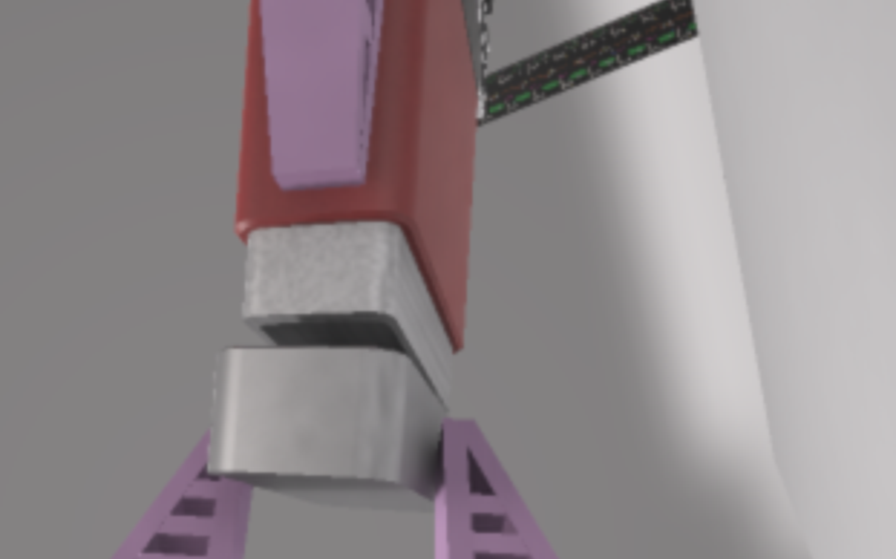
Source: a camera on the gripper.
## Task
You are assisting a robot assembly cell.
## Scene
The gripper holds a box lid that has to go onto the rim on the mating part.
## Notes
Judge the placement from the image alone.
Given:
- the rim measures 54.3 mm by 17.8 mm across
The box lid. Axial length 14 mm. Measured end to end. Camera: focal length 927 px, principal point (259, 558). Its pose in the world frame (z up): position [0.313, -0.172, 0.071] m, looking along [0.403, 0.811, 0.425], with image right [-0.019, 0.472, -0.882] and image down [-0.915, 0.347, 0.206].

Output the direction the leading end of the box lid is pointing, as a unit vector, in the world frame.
[0.91, -0.32, -0.28]
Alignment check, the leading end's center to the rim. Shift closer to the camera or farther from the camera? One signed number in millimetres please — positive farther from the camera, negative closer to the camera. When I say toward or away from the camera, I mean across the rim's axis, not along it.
2
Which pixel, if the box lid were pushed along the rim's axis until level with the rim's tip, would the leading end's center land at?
(358, 369)
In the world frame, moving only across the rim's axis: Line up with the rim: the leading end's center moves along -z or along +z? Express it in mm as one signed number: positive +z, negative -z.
0
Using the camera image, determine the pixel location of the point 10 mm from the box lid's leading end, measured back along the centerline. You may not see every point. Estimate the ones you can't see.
(351, 469)
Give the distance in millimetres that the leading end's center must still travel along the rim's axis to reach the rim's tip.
4 mm
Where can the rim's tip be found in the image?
(362, 373)
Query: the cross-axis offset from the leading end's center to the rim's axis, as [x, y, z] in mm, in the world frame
[0.8, 2.3, 0.3]
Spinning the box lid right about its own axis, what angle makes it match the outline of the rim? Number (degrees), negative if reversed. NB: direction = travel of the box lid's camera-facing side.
-0.7
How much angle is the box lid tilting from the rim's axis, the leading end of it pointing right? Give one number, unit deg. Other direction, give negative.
0.9
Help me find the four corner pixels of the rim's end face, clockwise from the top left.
(236, 315), (391, 310), (450, 414), (344, 414)
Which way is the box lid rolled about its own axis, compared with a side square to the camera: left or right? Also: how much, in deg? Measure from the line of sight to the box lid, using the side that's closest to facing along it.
left, 12.6 degrees
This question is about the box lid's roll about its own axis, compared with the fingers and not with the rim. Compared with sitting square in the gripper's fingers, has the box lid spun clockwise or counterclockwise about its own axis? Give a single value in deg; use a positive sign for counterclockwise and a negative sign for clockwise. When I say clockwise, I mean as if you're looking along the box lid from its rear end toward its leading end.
12.9
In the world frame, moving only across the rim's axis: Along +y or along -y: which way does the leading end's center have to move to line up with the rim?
+y
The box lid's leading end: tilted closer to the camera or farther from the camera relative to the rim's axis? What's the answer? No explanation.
closer
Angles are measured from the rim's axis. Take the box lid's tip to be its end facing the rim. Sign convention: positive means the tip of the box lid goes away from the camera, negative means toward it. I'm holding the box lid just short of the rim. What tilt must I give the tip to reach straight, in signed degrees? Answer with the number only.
2.7
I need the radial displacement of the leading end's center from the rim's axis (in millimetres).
2 mm
